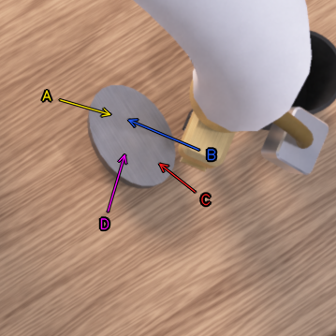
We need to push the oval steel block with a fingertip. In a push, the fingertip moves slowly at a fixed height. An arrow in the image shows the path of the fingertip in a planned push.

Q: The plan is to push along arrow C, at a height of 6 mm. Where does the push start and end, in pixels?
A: From [195, 191] to [159, 164]

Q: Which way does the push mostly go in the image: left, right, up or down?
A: left

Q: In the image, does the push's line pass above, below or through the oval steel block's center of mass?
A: Through it

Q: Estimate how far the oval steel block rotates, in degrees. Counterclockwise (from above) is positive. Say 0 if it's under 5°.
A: 0
